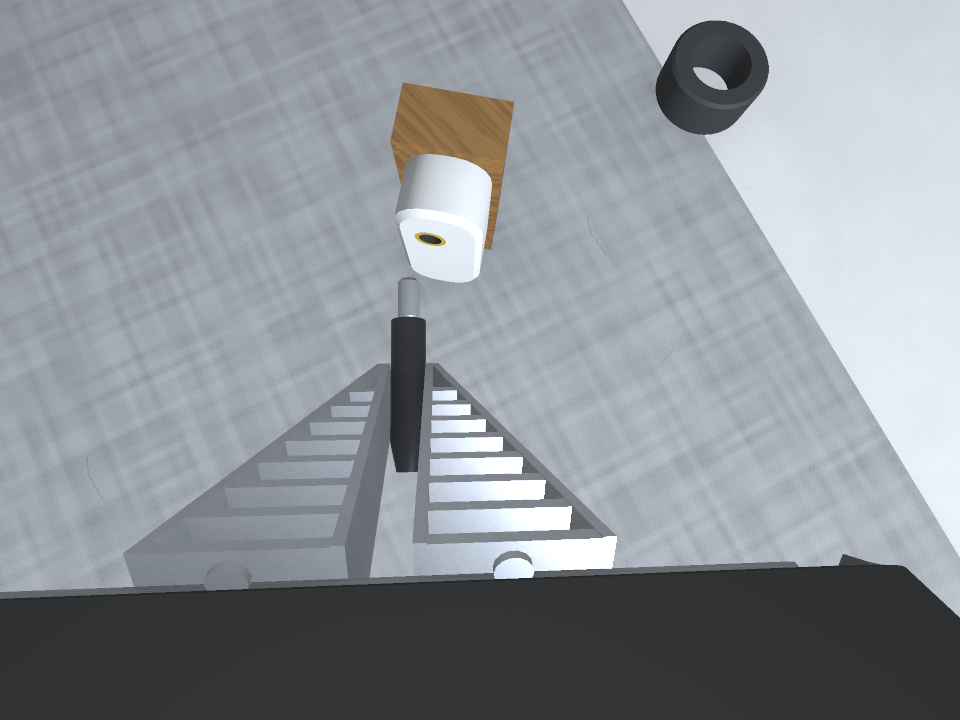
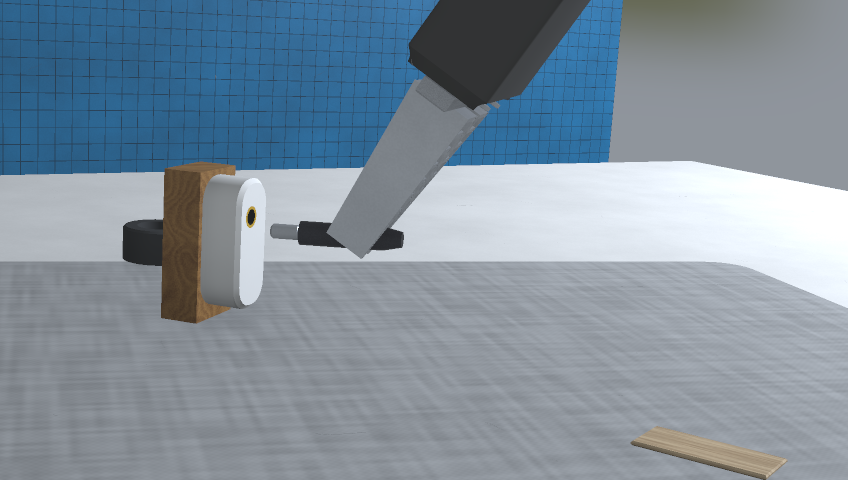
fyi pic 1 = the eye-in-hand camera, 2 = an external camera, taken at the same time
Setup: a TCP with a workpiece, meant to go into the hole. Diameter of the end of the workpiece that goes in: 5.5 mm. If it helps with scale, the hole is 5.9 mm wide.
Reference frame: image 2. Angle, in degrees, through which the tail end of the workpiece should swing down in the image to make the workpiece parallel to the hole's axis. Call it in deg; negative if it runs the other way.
3.4

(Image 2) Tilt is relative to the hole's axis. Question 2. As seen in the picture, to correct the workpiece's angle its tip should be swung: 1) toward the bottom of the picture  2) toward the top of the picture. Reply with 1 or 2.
2

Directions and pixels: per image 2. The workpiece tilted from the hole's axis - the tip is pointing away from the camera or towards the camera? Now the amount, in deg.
Towards, 10.4°

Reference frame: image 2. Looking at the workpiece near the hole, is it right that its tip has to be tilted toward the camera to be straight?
No

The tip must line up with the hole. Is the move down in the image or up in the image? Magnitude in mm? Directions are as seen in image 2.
Up, 4.0 mm

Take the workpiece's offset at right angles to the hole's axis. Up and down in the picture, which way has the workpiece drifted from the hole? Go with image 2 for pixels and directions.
Down
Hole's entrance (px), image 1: [430, 239]
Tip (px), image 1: [408, 279]
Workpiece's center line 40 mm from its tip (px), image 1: [408, 435]
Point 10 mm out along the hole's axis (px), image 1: [423, 276]
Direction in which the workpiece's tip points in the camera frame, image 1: [-0.02, -0.99, 0.17]
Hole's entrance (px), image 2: [251, 217]
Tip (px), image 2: [271, 230]
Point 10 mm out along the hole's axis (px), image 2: [275, 220]
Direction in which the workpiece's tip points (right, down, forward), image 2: [-0.99, -0.07, 0.15]
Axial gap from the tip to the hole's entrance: 10.5 mm
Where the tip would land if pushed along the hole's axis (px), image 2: [245, 227]
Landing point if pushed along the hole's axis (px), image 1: [416, 241]

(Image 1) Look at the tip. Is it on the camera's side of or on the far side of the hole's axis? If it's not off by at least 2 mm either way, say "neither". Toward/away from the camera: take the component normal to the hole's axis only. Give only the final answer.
Far side

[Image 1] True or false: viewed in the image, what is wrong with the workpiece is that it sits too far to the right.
False

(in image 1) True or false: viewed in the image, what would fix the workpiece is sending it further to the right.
True
